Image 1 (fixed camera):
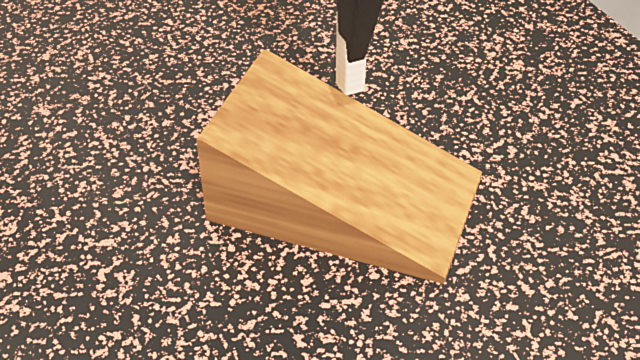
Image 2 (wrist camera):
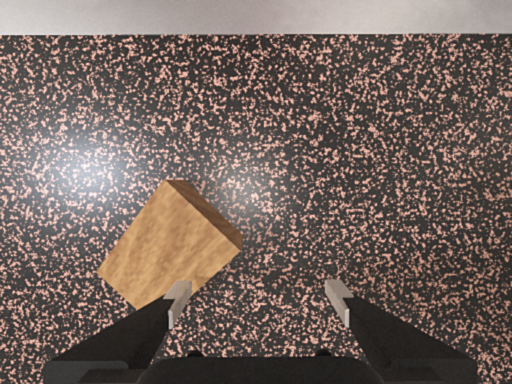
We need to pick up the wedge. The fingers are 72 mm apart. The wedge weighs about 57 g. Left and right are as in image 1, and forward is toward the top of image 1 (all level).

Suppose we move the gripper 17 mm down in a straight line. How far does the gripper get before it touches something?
About 10 mm
